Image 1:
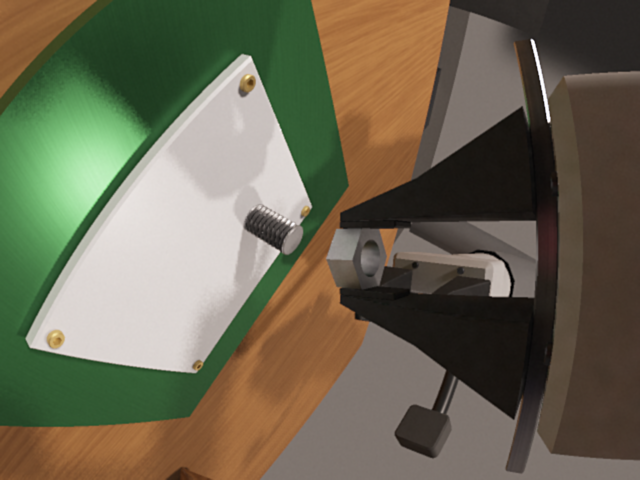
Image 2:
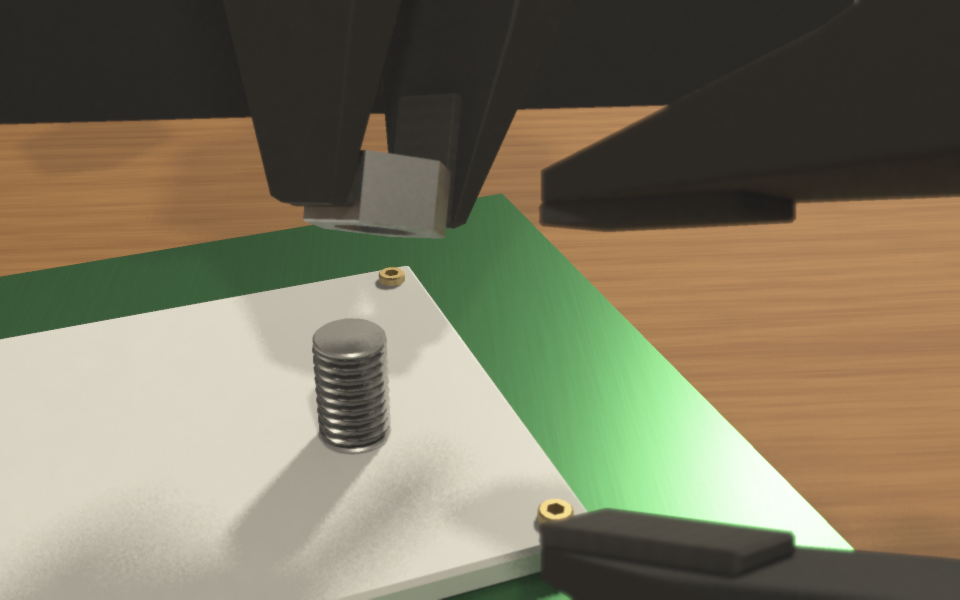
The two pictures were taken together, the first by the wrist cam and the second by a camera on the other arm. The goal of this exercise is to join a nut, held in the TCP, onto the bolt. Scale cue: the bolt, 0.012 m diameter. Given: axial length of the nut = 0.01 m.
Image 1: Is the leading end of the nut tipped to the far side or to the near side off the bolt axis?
far side
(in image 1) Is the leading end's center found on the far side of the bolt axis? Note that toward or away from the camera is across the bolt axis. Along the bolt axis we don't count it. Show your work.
Image 1: leading end at [345, 257], bolt at [293, 240]
Image 2: leading end at [375, 230], bolt at [349, 335]
Let g be the gap along the axis, d the offset away from image 1's camera, and s the offset downward in image 1
s ≈ -4.0 mm
In image 1 it looks 18.1 mm out along the axis: 0.91 g + 0.41 d + 0.01 s = 18.1
In image 2 it looks 15.4 mm out along the axis: 0.86 g - 0.46 d - 0.24 s = 15.4
Solving: g = 18.5 mm, d = 3.2 mm
Answer: yes
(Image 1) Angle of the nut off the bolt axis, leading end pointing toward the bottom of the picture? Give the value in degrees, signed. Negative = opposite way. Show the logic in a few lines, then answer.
Leading end at [345, 257]
10 mm back along its center line: [370, 258]
If it were straight, that would be at [370, 271]
The difference has a component of 11.2 px toward the top of the picture
At about 3.02 px/mm, that's 11.2 / 3.02 = 3.7 mm
Its back end leans asin(3.7 / 10) = 22° that way, so its leading end points toward the bottom of the picture
Answer: 22
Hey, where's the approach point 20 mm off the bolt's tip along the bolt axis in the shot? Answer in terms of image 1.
[341, 268]
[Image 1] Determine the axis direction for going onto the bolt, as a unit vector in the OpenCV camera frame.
[-0.82, -0.46, 0.35]
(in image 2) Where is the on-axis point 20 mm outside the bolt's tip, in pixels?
[341, 220]
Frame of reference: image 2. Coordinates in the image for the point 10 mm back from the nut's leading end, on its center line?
[381, 163]
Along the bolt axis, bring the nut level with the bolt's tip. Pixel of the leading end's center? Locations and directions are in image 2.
[380, 336]
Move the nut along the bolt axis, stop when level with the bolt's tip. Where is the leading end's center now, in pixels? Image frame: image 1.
[302, 232]
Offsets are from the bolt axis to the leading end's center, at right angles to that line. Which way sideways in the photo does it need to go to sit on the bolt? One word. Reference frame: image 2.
left
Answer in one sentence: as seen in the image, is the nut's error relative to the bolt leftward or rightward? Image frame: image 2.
Its error is rightward.
